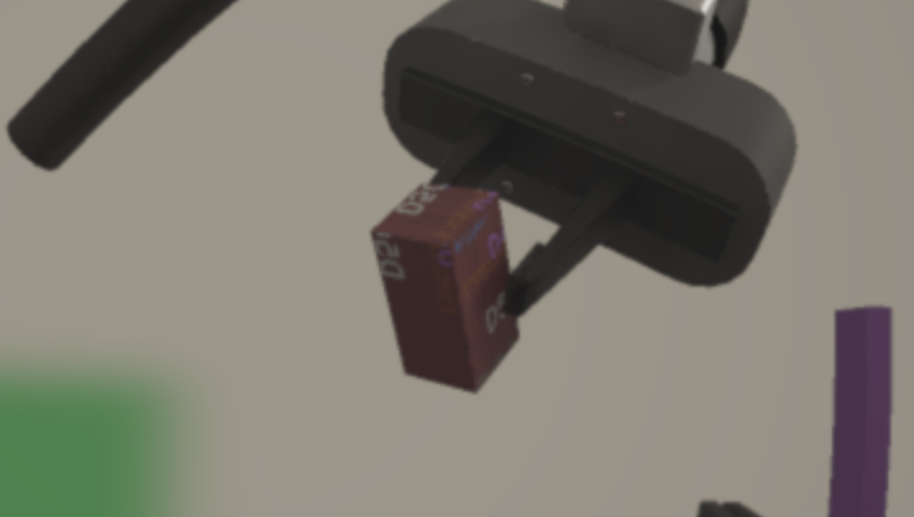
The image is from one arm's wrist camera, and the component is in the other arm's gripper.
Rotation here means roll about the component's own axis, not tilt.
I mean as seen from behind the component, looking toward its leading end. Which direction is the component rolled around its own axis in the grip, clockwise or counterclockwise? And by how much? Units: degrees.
Clockwise, 19°

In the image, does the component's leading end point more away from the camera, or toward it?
Toward

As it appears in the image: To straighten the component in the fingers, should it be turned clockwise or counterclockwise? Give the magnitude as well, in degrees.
Clockwise, 19°

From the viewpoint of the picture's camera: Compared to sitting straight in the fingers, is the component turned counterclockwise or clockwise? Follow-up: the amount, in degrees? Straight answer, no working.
Counterclockwise, 19°

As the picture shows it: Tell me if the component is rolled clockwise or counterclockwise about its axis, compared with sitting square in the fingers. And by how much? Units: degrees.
Counterclockwise, 19°
